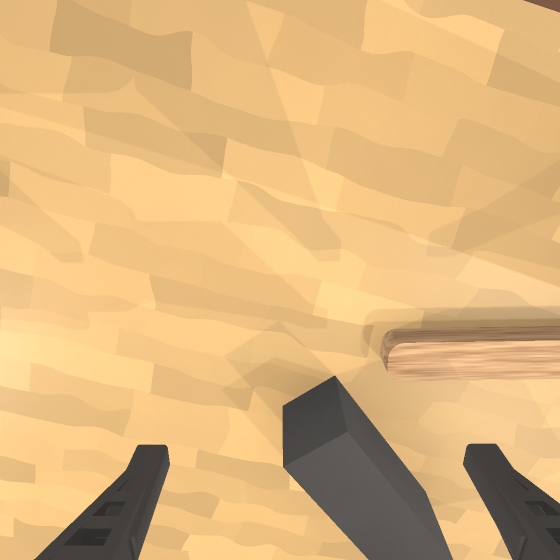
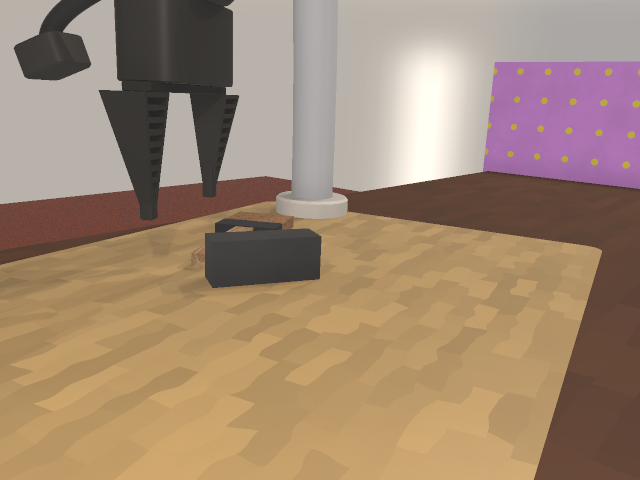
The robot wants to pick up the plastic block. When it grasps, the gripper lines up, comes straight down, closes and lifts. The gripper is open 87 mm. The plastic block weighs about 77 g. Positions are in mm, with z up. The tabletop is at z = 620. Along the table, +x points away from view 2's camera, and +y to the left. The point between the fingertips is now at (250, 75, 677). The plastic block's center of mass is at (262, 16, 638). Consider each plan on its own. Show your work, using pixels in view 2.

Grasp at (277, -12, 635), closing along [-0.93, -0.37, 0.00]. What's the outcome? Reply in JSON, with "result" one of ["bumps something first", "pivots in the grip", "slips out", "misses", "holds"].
Open fingertips: (283, 243) and (319, 271)
Their height above the table: 15 mm
Way in: clear.
The fingers overlap it by 20 mm from their tips.
Width at the pads: 28 mm
Once gripped, the pads press on it head-on.
Weight: about 77 g
Center of mass: (263, 256), 32 mm horizontally from the middle of where it's gripped
The pads can hold that.
Answer: {"result": "holds"}

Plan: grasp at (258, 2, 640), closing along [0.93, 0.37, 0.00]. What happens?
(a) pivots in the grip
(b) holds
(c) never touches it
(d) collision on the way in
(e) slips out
Open fingertips: (265, 241) and (300, 271)
Their height above the table: 20 mm
Way in: clear.
The fingers overlap it by 15 mm from their tips.
Width at the pads: 29 mm
Once gripped, the pads press on it about 5° from head-on.
Weight: about 77 g
Center of mass: (263, 256), 12 mm horizontally from the middle of where it's gripped
The pads can hold that.
Answer: b

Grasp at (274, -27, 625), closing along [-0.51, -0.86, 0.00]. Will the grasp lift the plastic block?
Open fingertips: (273, 261) and (366, 280)
Their height above the table: 5 mm
Way in: clear.
The fingers overlap it by 30 mm from their tips.
They meet a corner or a slope.
That's too steep for friction to hold.
Answer: No.

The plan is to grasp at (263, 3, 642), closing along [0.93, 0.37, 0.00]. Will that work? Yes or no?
Open fingertips: (264, 238) and (299, 267)
Their height above the table: 22 mm
Way in: clear.
The fingers overlap it by 13 mm from their tips.
Width at the pads: 28 mm
Once gripped, the pads press on it head-on.
Weight: about 77 g
Center of mass: (263, 256), 13 mm horizontally from the middle of where it's gripped
The pads can hold that.
Answer: Yes

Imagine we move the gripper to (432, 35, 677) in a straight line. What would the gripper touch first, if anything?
Path of the gripper's tip: (182, 206) to (261, 175)
Height above the table: 57 mm to 57 mm
Nothing is in the way.
Answer: Nothing

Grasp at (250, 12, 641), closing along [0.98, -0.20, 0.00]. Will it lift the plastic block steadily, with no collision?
Open fingertips: (248, 273) and (282, 243)
Their height above the table: 21 mm
Way in: clear.
The fingers overlap it by 14 mm from their tips.
Width at the pads: 32 mm
Once gripped, the pads press on it about 20° from head-on.
Weight: about 77 g
Center of mass: (263, 256), 9 mm horizontally from the middle of where it's gripped
The pads can hold that.
Answer: Yes.
